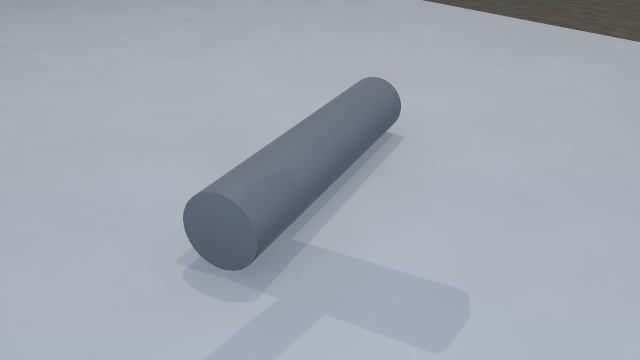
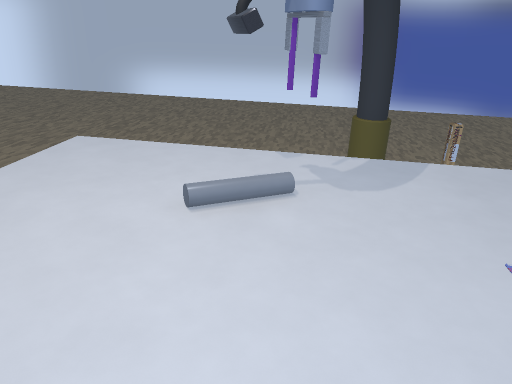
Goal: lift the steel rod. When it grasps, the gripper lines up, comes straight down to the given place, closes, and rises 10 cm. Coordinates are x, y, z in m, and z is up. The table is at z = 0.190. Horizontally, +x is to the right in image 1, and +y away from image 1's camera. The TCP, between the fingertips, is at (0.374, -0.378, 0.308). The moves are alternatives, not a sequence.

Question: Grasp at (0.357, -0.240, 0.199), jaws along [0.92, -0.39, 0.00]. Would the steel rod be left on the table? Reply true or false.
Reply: false

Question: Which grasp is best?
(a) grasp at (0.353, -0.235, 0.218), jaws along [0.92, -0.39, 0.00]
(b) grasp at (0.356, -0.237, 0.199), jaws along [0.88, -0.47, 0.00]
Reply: (b)

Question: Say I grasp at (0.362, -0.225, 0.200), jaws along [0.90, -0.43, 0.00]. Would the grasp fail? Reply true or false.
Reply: false

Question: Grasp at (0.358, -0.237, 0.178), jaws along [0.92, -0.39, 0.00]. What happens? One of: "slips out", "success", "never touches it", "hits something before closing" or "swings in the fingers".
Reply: hits something before closing

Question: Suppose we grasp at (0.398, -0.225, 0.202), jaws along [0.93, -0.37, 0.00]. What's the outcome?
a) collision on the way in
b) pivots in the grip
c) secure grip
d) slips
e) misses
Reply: a

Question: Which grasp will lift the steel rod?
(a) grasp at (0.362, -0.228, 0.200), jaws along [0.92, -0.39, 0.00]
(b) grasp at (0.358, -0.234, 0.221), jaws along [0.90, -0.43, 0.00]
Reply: (a)

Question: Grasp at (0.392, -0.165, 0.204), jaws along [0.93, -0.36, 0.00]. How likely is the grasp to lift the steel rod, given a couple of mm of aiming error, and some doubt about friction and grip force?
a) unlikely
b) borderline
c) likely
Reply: a

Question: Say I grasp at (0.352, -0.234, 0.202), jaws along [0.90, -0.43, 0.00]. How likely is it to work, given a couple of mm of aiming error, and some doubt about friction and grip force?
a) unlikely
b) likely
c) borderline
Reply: b
